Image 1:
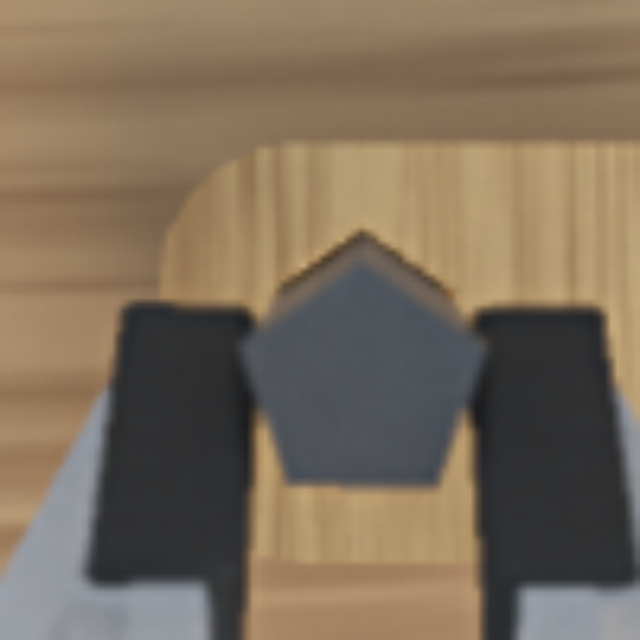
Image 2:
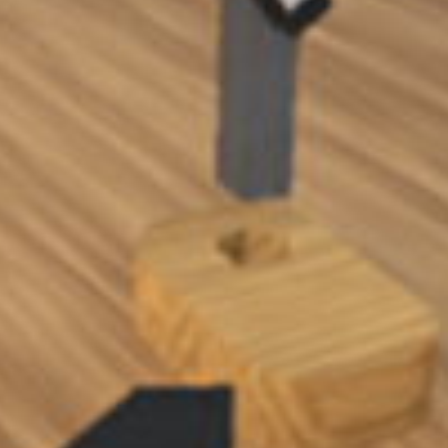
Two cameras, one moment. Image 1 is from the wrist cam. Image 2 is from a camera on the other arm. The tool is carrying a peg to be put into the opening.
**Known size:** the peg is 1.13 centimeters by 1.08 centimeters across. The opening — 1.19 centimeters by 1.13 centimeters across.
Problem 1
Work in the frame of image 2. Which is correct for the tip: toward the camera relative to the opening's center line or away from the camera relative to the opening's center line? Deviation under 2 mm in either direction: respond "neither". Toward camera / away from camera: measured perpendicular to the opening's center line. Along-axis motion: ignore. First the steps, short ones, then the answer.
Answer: Tip at (257, 184), opening at (255, 246)
Gap along the axis ≈ 9.9 mm
Pushed straight in, it lands at (254, 247)
Its miss has a component of 0.6 px toward the camera
Scale that way ≈ 3.31 px/mm
Offset = 0.6 / 3.31 = 0.2 mm
=> neither

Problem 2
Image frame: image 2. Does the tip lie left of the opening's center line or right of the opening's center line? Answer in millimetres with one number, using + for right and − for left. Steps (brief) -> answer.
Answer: Tip at (257, 184), opening at (255, 246)
Gap along the axis ≈ 9.9 mm
Pushed straight in, it lands at (254, 247)
Its miss has a component of 0.3 px left
Scale that way ≈ 7.0 px/mm
Offset = 0.3 / 7.0 = 0.0 mm
=> 0.0

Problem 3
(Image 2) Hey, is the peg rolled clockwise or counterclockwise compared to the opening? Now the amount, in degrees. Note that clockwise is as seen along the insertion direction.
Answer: 0°

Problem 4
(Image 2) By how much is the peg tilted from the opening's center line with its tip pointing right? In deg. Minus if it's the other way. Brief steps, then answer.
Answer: Tip at (257, 184)
20 mm back along its center line: (262, 50)
If it were straight, that would be at (262, 50)
The difference has a component of 0.2 px left
At about 7.46 px/mm, that's 0.2 / 7.46 = 0.0 mm
Its back end leans asin(0.0 / 20) = 0° that way
=> 0
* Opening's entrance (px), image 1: (362, 320)
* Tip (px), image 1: (364, 332)
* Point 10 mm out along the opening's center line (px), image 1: (362, 330)
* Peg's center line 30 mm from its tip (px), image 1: (363, 370)
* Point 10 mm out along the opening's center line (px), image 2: (257, 183)
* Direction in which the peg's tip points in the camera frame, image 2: [-0.02, 0.89, 0.46]
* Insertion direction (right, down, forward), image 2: [-0.03, 0.89, 0.46]
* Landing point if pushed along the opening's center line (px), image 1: (364, 322)
